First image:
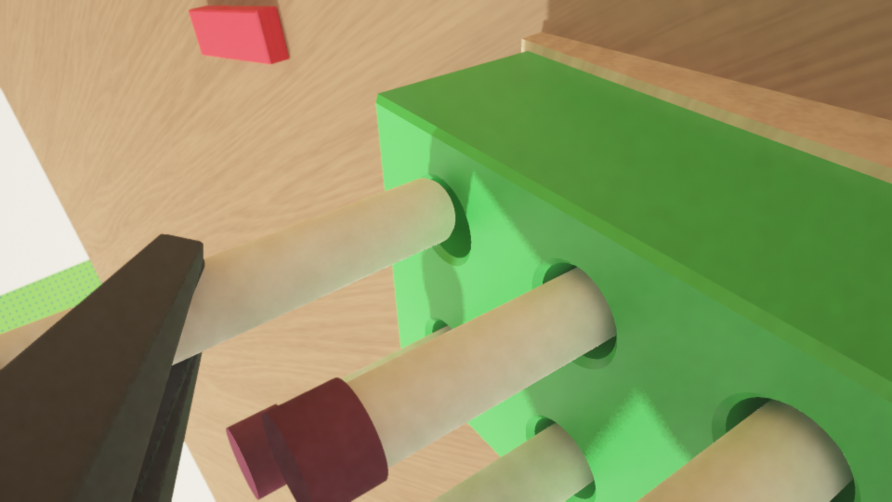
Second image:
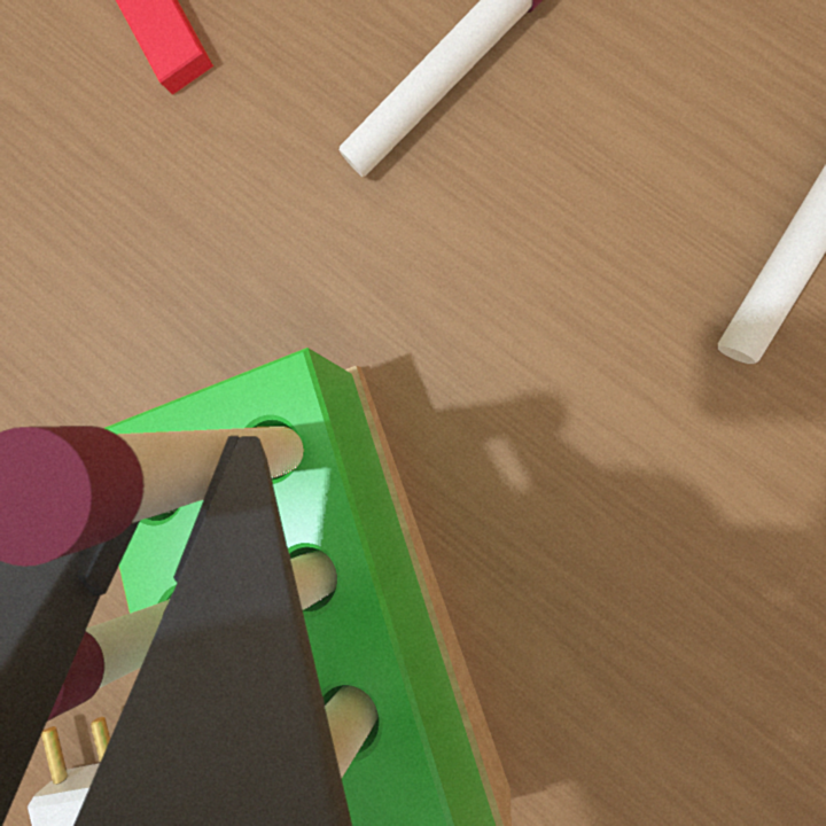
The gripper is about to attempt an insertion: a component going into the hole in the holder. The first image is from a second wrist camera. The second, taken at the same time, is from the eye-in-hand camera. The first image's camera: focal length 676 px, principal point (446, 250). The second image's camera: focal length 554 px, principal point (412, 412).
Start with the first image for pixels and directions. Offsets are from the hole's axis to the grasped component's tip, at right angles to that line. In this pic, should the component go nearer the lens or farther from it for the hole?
Farther

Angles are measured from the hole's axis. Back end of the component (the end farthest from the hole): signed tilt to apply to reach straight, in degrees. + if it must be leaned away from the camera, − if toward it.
9°

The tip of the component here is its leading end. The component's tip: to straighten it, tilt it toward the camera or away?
Toward, by 9°.

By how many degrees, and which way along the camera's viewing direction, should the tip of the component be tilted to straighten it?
9° toward the camera

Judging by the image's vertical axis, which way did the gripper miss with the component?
Up

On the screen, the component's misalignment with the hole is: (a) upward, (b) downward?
(a) upward

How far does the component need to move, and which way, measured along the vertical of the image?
2.3 mm toward the bottom
